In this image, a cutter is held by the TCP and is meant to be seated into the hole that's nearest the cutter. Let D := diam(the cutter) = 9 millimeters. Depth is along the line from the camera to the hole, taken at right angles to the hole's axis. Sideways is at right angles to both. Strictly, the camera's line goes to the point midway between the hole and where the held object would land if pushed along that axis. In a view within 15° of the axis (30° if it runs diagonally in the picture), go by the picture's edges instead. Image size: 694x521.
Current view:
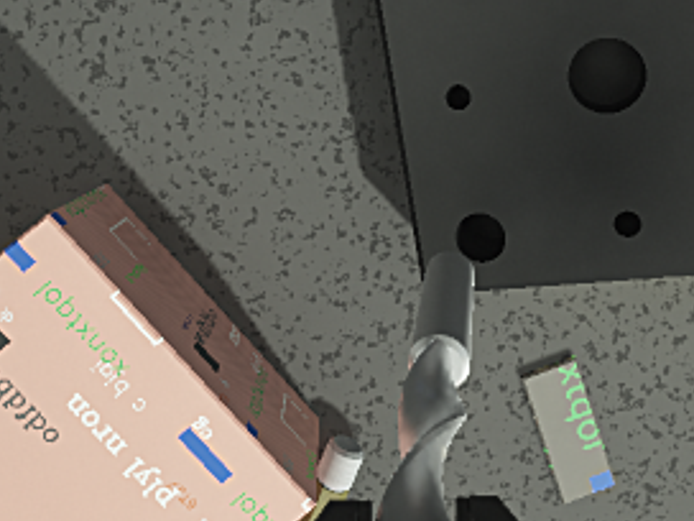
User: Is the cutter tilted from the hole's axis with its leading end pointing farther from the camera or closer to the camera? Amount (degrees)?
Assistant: closer, 1.2 degrees
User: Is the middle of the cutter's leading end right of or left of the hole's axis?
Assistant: left
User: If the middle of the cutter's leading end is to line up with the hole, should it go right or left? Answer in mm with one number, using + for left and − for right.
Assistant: -1.9
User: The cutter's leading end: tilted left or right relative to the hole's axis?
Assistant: left
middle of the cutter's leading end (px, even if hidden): (450,271)
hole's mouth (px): (480,237)
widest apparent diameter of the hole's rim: 51 px
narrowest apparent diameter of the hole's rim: 48 px
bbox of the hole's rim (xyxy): [455, 213, 505, 262]
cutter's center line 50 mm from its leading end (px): (428,447)
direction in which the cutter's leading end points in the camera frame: [0.11, -0.21, 0.97]
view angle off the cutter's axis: 24.6 degrees
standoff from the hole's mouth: 24.0 mm
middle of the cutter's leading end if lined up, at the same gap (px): (460,274)
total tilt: 9.5 degrees
